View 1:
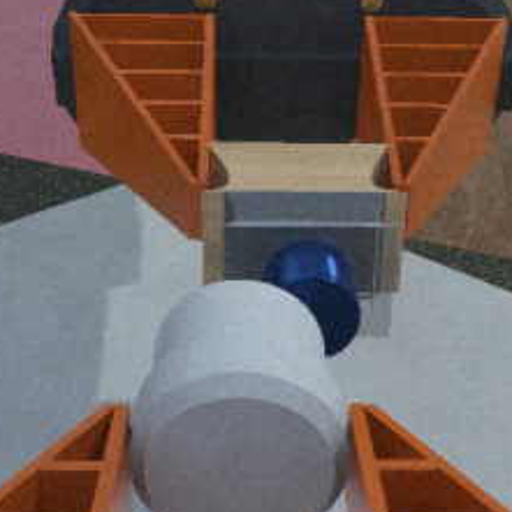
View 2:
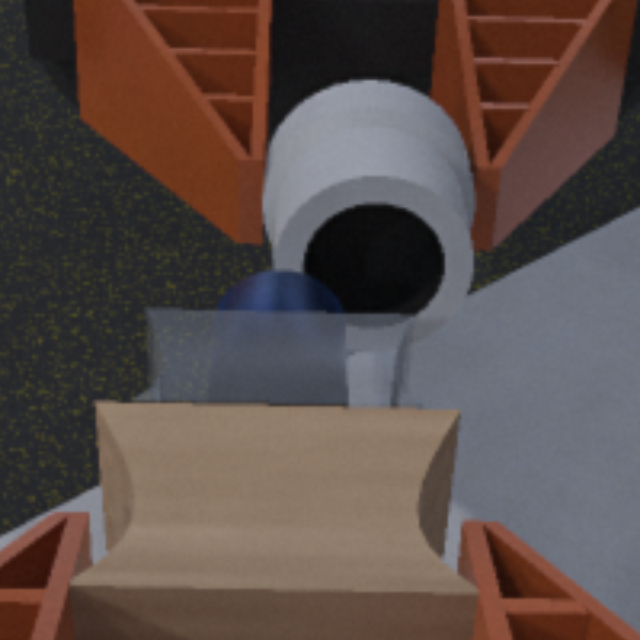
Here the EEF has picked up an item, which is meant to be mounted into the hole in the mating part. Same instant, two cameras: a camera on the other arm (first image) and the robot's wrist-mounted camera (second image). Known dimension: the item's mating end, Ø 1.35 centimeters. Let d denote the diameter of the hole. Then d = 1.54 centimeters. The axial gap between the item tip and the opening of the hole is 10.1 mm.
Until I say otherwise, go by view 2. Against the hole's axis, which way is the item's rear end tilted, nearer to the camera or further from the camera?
further

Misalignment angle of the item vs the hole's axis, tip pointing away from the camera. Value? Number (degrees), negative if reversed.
-3
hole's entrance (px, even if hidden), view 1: [239, 353]
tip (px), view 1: [312, 320]
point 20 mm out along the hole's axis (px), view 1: [239, 276]
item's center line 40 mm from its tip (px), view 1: [298, 207]
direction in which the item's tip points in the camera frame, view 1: [0.02, 0.49, -0.87]
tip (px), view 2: [280, 322]
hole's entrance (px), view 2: [373, 267]
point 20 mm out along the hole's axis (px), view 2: [382, 367]
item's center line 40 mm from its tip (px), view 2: [274, 598]
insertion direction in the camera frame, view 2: [0.00, -0.58, 0.82]
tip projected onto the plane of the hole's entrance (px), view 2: [281, 274]
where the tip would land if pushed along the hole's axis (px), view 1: [317, 361]
